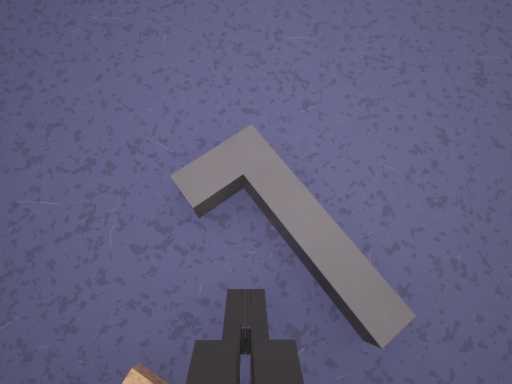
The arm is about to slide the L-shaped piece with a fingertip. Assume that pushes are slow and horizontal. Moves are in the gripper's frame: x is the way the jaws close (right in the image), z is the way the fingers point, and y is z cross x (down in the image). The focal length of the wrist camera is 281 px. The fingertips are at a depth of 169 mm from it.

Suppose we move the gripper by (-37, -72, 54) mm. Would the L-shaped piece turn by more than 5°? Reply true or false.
true

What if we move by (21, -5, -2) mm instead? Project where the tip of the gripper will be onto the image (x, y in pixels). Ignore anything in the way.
(281, 296)

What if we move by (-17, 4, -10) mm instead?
(216, 318)

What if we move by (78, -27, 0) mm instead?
(380, 261)

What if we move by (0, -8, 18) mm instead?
(245, 272)
